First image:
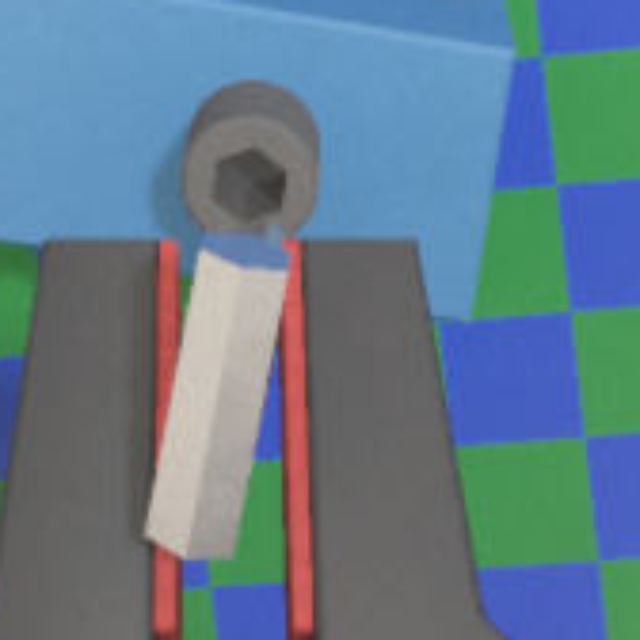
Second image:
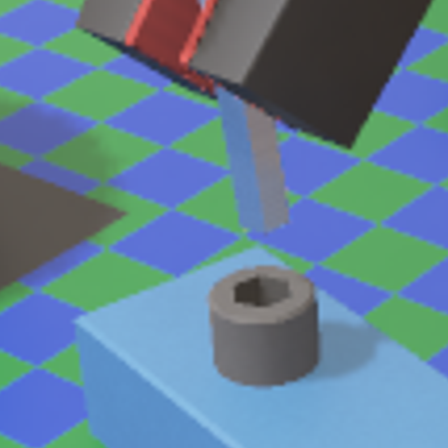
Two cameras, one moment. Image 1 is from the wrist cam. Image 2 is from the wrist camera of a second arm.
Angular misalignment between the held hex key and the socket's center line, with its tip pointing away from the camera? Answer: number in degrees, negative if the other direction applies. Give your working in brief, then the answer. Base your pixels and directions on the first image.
If it were straight, the held hex key would be seen about 26° from end-on
It's seen about 19° from end-on
Its rear end leans 26 - 19 = 7° nearer to the camera, so its tip points further from the camera
=> +7
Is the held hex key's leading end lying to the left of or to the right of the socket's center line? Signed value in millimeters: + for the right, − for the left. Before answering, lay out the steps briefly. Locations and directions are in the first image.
Tip at [262, 255], socket at [249, 185]
Gap along the axis ≈ 6.1 mm
Pushed straight in, it lands at [266, 214]
Its miss has a component of 19.7 px to the right
Scale that way ≈ 14.44 px/mm
Offset = 19.7 / 14.44 = 1.4 mm
=> +1.4
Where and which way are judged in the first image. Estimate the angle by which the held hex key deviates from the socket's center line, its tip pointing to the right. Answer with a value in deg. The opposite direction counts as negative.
+3
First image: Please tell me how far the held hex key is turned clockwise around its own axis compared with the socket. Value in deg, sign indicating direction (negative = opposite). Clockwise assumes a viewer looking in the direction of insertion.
+2
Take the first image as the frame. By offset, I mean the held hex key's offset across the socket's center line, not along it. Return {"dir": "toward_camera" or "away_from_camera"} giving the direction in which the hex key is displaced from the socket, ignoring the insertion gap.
{"dir": "away_from_camera"}
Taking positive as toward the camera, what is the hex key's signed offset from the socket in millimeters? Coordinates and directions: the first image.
-1.9 mm
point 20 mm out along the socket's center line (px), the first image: [232, 331]
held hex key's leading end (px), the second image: [265, 218]
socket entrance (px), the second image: [261, 291]
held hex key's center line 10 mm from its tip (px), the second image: [249, 125]
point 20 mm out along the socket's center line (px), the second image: [244, 89]
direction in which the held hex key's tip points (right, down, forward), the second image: [0.09, 0.71, 0.70]
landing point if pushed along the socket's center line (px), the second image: [269, 277]
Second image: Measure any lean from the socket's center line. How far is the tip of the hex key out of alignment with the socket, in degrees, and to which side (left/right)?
4 degrees, right
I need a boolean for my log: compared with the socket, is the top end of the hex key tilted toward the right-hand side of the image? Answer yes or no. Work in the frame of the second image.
no
